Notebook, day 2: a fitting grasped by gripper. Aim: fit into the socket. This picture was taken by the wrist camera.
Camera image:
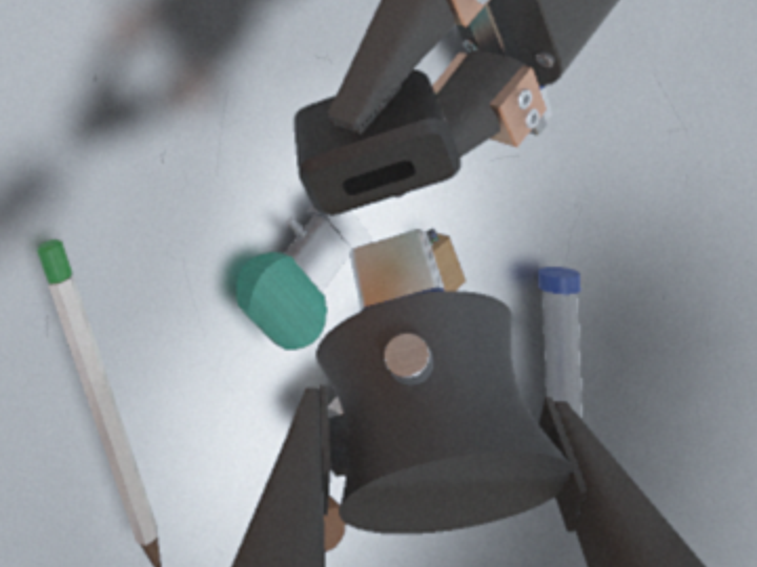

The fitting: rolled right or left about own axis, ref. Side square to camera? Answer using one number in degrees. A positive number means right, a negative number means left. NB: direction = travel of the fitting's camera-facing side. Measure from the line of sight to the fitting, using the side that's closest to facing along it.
-6

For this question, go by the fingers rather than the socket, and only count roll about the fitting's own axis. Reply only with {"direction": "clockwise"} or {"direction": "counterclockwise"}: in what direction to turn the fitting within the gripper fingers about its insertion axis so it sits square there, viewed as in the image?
{"direction": "clockwise"}

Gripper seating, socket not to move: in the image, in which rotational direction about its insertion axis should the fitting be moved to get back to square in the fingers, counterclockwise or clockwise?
Clockwise

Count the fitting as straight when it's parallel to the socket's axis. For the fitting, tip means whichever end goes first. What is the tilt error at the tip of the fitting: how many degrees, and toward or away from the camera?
7° toward the camera

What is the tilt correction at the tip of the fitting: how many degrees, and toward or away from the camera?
7° away from the camera

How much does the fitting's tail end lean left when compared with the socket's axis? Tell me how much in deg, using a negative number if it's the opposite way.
-2

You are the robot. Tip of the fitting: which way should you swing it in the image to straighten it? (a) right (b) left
a

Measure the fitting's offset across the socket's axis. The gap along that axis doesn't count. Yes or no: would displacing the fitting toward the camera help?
Yes

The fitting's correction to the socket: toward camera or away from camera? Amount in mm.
Toward camera, 1.1 mm.

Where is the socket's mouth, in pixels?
[378, 178]

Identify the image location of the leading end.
[387, 244]

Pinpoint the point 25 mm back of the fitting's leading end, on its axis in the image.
[415, 348]

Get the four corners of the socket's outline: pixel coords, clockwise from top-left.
[339, 181], [410, 157], [418, 175], [347, 197]

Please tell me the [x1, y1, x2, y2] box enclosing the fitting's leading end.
[348, 227, 427, 261]

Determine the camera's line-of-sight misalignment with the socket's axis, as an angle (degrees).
42

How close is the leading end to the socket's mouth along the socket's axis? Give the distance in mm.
20.8 mm

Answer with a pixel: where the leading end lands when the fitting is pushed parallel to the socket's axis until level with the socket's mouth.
[373, 182]

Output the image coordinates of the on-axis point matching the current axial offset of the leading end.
[393, 239]
